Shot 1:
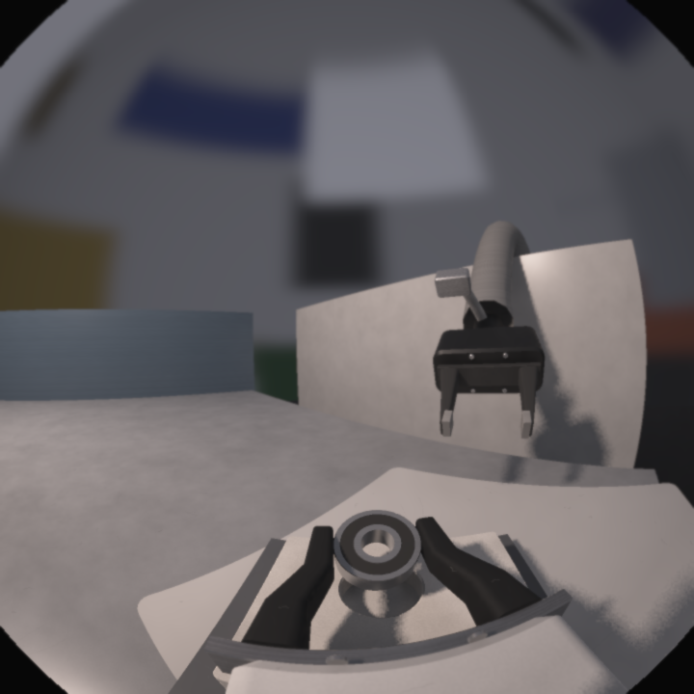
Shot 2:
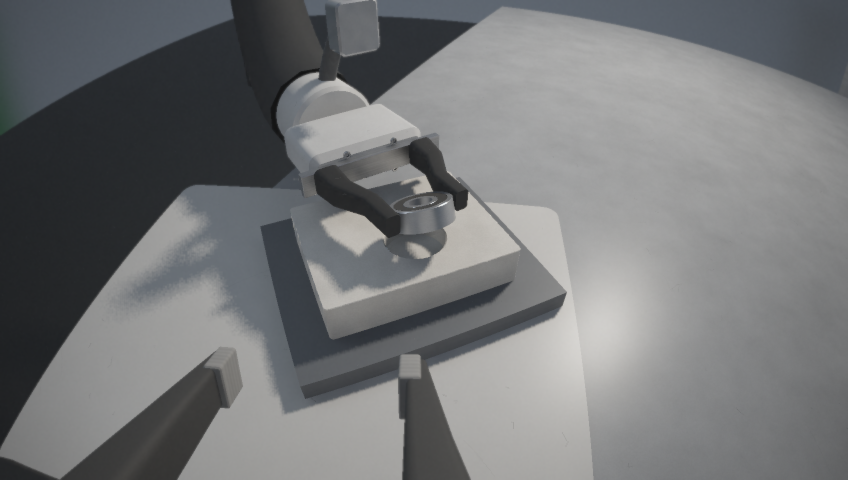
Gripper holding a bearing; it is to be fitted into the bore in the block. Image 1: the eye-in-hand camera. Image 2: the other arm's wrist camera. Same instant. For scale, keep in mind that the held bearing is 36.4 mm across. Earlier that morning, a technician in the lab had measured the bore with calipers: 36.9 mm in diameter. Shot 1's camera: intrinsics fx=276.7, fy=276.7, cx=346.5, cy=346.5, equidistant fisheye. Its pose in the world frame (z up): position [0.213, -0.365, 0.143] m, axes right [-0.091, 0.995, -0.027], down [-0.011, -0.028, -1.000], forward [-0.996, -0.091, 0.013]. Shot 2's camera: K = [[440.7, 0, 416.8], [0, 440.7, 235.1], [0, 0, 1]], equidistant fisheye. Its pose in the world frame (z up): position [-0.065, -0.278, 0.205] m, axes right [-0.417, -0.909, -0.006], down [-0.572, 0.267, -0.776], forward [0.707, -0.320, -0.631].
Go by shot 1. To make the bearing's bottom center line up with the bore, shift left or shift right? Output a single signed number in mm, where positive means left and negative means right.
-3.1
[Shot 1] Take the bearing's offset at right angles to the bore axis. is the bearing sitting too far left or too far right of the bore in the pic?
too far left
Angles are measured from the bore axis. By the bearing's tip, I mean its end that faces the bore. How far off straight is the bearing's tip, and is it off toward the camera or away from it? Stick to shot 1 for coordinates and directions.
21°, away from the camera
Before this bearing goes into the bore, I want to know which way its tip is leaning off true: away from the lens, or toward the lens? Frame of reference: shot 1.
Away from the lens
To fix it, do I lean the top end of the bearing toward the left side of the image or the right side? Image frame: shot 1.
Left side
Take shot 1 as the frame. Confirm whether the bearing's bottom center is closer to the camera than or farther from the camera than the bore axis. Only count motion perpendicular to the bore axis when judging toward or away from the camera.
Farther
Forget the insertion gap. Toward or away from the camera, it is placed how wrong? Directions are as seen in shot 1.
Too far away from the camera
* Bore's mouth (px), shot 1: (381, 586)
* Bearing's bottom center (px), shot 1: (376, 555)
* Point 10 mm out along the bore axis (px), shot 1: (382, 573)
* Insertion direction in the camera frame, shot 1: [0.03, 1.00, -0.01]
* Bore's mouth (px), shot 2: (414, 237)
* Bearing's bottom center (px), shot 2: (424, 222)
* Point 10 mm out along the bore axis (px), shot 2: (414, 224)
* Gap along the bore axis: 15.3 mm
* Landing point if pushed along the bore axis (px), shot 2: (424, 242)
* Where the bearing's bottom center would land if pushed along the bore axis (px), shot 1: (375, 576)
